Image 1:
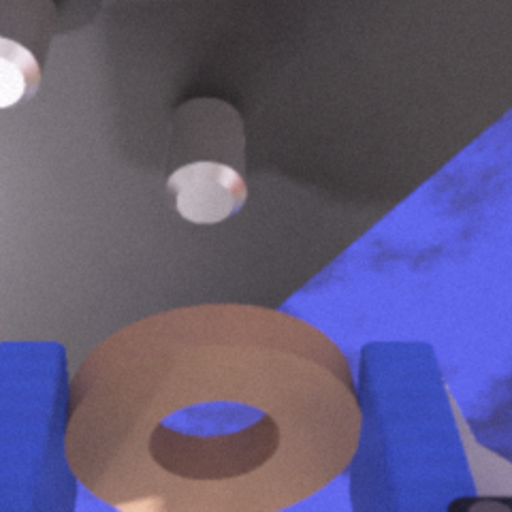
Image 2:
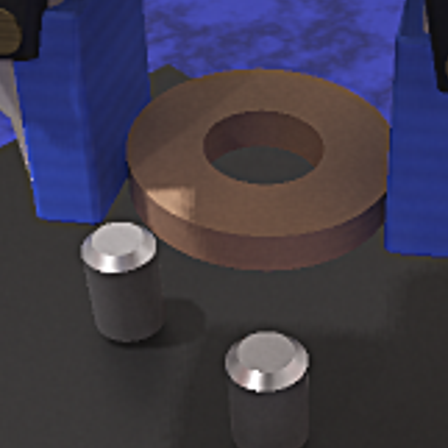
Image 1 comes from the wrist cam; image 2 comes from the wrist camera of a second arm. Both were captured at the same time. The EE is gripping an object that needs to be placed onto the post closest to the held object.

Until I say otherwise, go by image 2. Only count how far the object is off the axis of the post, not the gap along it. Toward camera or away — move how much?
1 mm away from the camera.
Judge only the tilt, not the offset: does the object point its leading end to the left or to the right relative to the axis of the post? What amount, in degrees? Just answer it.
3.5 degrees left
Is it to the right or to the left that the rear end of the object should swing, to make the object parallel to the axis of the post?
Left
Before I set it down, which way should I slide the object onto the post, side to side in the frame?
Left
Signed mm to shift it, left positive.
1 mm
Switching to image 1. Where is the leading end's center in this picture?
[211, 398]
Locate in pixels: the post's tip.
[205, 202]
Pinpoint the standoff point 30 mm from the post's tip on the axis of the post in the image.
[203, 397]
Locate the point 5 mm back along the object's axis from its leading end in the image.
[214, 441]
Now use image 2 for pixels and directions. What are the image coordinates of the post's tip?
[266, 351]
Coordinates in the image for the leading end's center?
[262, 182]
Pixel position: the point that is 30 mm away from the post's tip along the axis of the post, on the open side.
[256, 172]
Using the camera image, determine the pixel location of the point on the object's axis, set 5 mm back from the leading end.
[263, 147]
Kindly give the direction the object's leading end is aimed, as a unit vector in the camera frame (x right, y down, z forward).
[-0.04, 0.65, 0.76]
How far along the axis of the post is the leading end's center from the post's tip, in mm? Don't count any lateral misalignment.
29 mm
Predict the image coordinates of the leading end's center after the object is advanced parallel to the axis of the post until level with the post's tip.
[271, 357]
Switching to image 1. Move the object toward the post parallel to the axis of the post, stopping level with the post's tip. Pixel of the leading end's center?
[211, 207]
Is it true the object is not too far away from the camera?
No
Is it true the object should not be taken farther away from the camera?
Yes
